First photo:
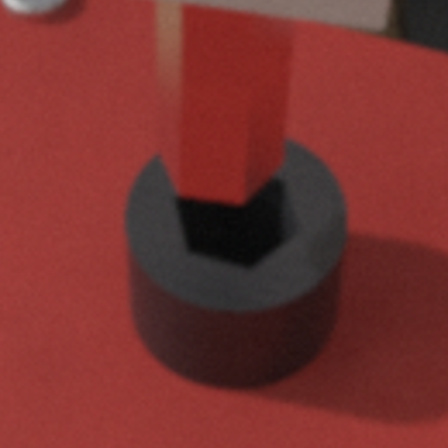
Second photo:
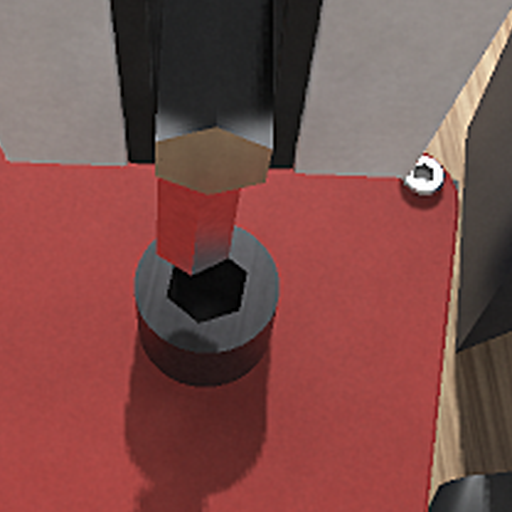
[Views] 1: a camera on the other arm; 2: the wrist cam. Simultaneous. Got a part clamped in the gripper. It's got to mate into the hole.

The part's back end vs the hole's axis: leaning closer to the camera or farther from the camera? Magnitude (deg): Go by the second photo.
1° closer
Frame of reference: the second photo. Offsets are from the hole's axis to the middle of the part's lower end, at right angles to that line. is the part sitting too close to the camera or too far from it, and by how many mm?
too far from the camera, 1.0 mm
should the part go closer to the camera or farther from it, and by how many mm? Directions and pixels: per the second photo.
closer to the camera, 1.0 mm
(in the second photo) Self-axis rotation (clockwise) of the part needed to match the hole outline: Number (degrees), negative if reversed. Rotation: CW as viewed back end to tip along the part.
9
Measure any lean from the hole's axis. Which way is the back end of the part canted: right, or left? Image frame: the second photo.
It's canted right.
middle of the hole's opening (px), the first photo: (236, 215)
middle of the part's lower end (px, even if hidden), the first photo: (219, 160)
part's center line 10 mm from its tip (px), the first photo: (223, 60)
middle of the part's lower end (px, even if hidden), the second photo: (192, 239)
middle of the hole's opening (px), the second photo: (207, 284)
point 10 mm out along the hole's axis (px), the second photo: (209, 243)
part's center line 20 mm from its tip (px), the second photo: (203, 134)
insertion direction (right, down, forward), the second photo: [-0.08, 0.41, 0.91]
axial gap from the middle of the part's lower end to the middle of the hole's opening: 8.6 mm
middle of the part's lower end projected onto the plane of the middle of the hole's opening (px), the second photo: (192, 275)
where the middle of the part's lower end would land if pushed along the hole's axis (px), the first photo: (218, 232)
